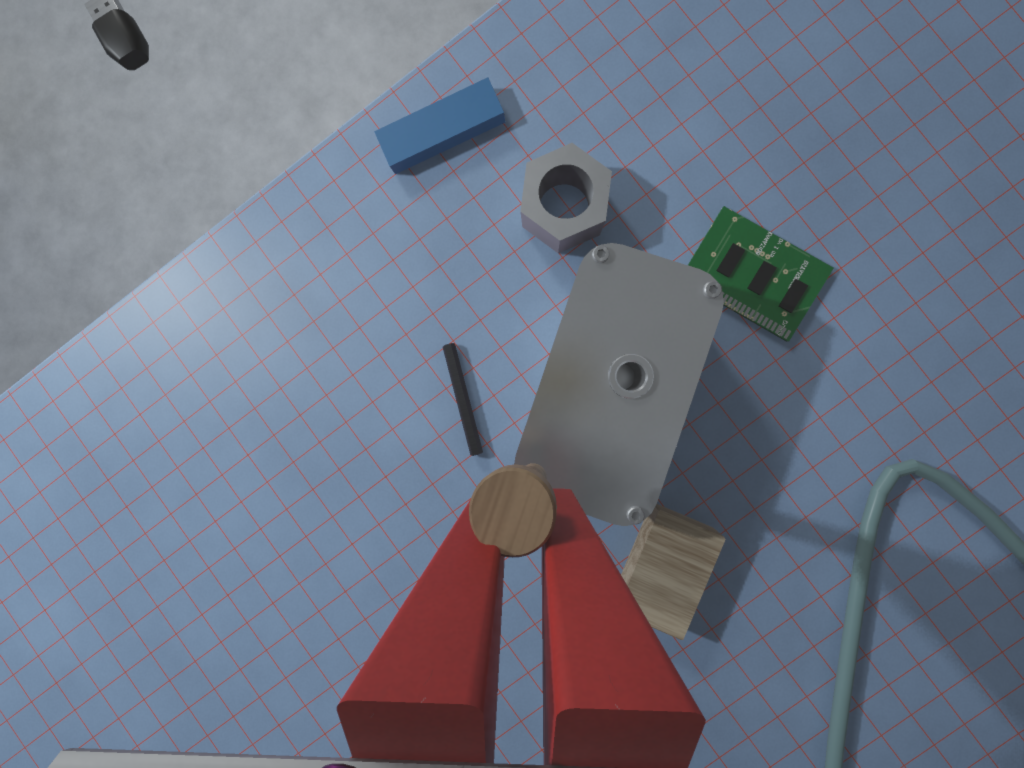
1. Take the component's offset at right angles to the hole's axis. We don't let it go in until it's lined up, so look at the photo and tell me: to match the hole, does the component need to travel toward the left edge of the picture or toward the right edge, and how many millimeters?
Toward the right edge, 32 mm

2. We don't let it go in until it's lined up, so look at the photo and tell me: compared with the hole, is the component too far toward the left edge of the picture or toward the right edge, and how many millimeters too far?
Toward the left edge, 32 mm

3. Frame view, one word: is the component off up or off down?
down

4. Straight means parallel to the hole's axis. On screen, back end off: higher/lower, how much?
Higher, 5.3°

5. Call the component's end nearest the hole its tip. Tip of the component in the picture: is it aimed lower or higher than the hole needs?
lower

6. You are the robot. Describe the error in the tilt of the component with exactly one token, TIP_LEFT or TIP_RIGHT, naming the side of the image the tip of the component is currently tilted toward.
TIP_RIGHT

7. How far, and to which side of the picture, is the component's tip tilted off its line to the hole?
3.2° to the right

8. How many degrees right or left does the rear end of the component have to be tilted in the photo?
3.2° right.
